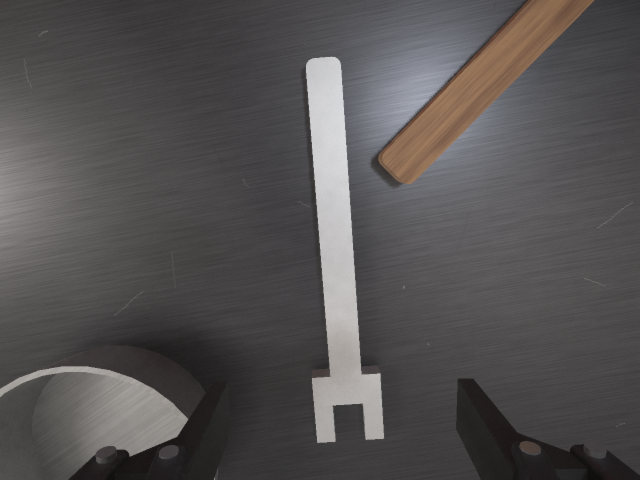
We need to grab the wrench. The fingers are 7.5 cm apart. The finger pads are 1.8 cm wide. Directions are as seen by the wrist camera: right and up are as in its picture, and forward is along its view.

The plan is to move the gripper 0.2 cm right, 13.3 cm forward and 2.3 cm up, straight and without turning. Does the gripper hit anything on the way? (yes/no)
no

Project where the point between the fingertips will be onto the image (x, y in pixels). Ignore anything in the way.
(334, 290)

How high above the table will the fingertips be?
1.2 cm

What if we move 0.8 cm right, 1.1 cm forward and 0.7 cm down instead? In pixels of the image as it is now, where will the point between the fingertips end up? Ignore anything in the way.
(362, 413)

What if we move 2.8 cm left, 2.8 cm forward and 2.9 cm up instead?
(267, 304)

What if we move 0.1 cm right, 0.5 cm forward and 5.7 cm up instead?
(345, 233)
